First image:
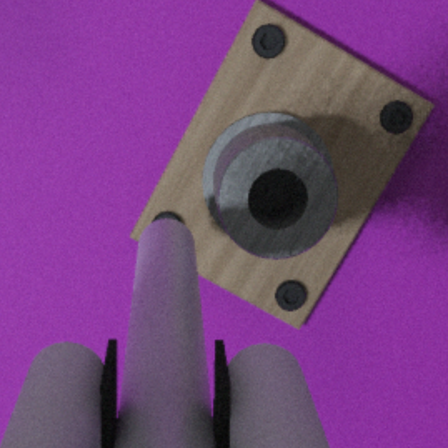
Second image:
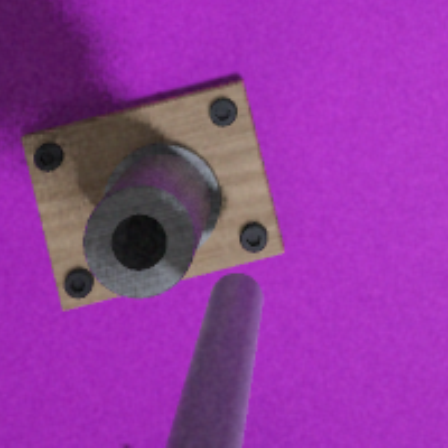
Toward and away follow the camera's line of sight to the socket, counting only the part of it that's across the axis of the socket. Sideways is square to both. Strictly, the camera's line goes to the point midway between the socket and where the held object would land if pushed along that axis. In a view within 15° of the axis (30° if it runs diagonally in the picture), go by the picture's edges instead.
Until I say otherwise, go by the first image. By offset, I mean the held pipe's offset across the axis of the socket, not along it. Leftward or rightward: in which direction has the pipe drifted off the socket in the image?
Leftward

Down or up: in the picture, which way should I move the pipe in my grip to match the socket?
up

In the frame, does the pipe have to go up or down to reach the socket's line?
It has to go up in the frame.
